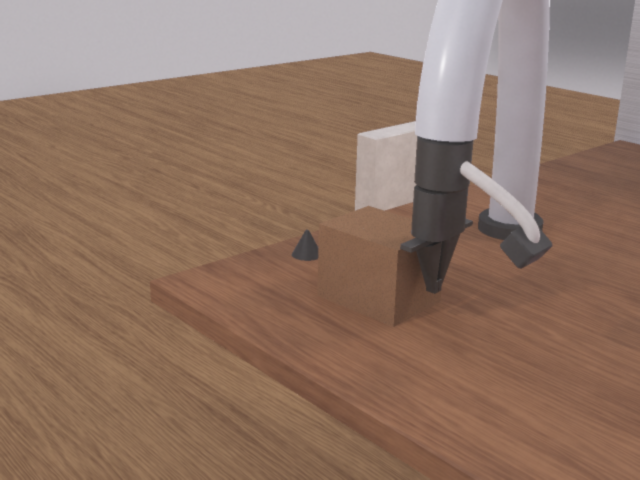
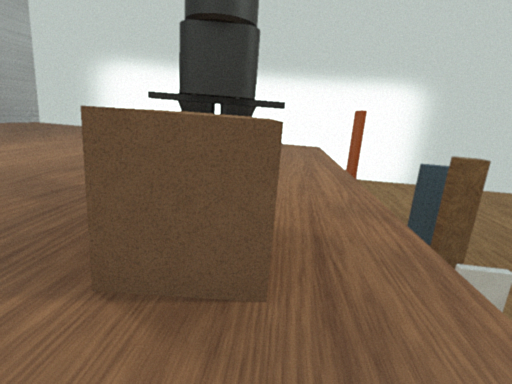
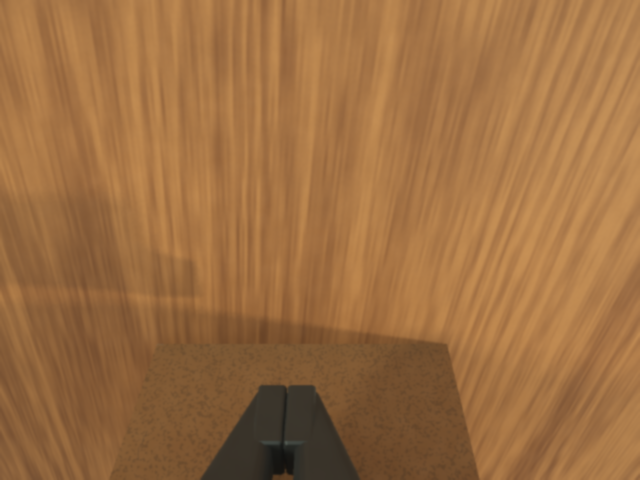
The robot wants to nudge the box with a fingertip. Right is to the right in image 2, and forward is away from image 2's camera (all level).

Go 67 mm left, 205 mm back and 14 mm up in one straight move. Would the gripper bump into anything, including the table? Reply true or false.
true
